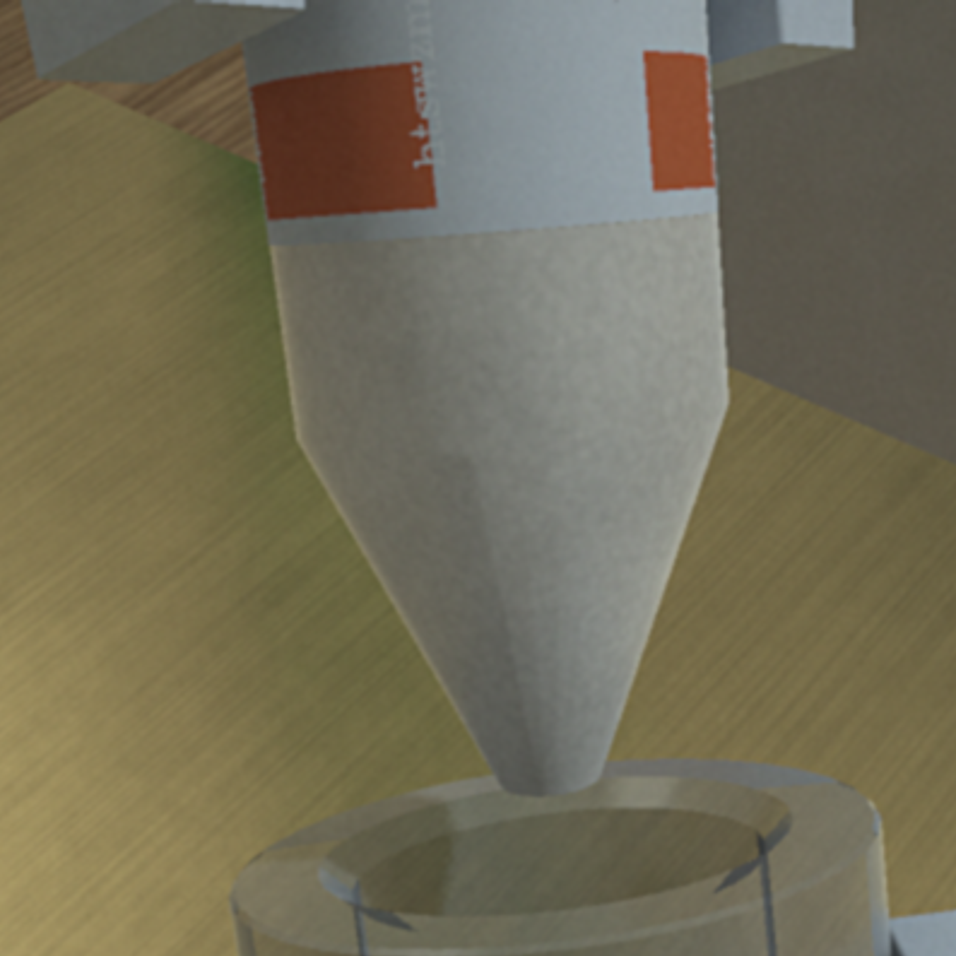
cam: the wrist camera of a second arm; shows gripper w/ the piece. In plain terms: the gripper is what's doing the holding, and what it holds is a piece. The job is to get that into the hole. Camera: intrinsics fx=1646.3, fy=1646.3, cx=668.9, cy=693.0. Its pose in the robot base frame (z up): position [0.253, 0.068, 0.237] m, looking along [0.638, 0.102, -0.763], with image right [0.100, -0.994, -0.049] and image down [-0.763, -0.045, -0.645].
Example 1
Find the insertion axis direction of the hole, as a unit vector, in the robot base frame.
[-0.62, -0.12, -0.78]
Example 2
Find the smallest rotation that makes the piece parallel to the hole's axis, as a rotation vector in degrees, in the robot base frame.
[-2, 6, 1]
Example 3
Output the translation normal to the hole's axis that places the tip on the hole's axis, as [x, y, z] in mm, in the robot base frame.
[0.4, 0.1, -0.3]
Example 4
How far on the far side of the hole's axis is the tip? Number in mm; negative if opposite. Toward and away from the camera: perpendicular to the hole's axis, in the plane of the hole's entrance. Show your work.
Tip at (550, 778), hole at (557, 837)
Gap along the axis ≈ 4.4 mm
Pushed straight in, it lands at (557, 839)
Its miss has a component of 1.8 px closer to the camera
Scale that way ≈ 3.79 px/mm
Offset = 1.8 / 3.79 = 0.5 mm
=> -0.5
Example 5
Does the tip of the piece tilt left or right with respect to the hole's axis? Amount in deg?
1 deg left
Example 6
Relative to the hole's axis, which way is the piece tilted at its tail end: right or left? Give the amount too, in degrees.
1 deg right
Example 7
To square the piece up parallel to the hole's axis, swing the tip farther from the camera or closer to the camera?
Closer
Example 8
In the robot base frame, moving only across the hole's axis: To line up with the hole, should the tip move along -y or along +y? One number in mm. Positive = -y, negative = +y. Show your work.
Move right ≈ 0.0 mm, along [0.24, -0.97, -0.03]
Move farther from the camera ≈ 0.5 mm, along [0.75, 0.20, -0.63]
y: 0.0 × -0.97 + 0.5 × 0.2 = 0.1 mm
=> -0.1
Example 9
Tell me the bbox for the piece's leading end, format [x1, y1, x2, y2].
[500, 761, 599, 796]
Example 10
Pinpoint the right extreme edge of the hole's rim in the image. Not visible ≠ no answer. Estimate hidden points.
(761, 812)
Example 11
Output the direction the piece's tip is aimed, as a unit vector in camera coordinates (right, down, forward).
[0.07, 0.95, 0.29]
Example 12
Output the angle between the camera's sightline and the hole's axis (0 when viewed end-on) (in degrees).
75
